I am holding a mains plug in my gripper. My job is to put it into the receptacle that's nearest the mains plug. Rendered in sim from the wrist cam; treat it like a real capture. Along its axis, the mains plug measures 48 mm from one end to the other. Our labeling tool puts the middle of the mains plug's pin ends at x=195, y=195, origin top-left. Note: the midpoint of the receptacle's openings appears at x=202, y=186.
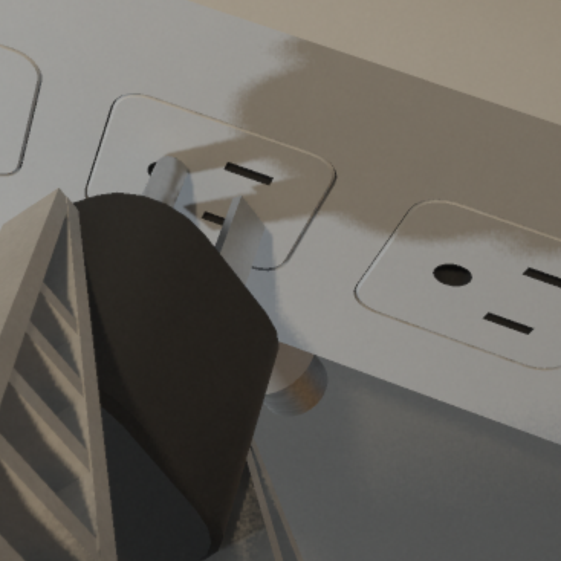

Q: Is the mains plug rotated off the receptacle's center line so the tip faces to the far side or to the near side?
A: Far side

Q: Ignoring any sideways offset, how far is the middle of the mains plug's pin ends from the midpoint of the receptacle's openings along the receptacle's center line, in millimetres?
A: 1.2 mm

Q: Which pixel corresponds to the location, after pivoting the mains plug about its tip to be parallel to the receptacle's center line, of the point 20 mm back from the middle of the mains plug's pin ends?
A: x=164, y=309

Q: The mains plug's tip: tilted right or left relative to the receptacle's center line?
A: Right

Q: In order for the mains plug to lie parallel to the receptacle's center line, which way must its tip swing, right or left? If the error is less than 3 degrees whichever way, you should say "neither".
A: Left

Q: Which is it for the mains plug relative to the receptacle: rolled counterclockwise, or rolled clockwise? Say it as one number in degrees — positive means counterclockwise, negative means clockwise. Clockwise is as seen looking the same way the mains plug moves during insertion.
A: -39

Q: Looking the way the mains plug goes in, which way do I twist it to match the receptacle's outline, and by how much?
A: Counterclockwise, 39°

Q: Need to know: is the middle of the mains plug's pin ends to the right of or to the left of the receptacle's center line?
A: Left

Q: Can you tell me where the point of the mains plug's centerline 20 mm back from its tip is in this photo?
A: x=153, y=296

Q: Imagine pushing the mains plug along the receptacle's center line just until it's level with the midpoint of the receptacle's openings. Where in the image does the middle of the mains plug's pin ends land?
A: x=197, y=189
